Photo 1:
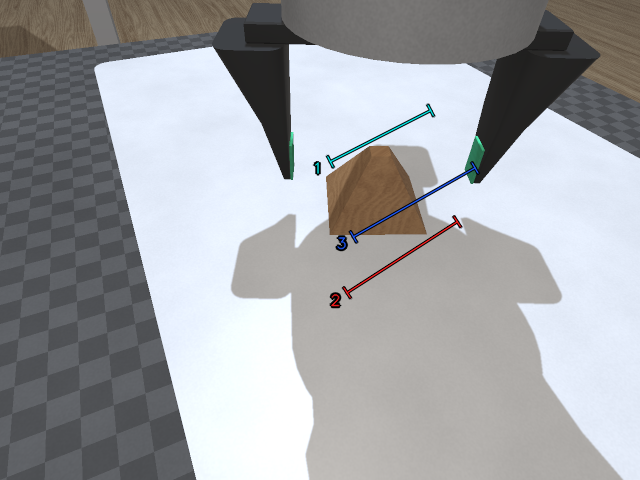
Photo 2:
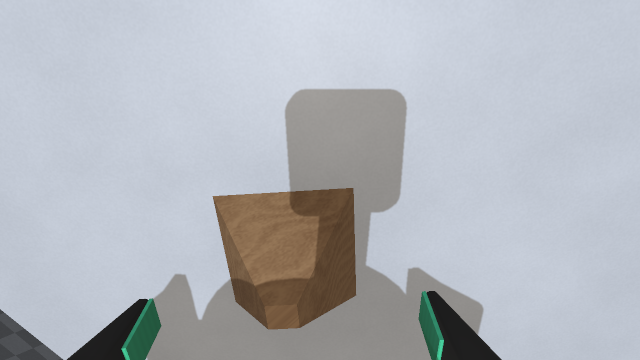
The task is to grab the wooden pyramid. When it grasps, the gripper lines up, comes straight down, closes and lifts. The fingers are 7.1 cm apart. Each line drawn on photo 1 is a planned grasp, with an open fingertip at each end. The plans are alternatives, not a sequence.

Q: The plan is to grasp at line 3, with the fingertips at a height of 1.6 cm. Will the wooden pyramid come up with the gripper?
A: No.

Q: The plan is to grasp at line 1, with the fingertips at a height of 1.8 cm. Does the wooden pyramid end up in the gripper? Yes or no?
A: No
